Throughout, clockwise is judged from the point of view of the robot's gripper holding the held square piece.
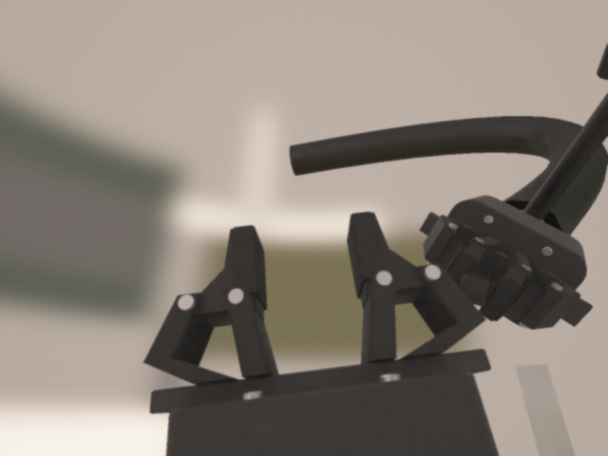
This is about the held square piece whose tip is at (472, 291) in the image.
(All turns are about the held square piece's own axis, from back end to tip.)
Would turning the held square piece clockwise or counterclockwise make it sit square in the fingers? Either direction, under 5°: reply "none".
counterclockwise

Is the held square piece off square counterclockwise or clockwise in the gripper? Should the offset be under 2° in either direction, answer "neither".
clockwise
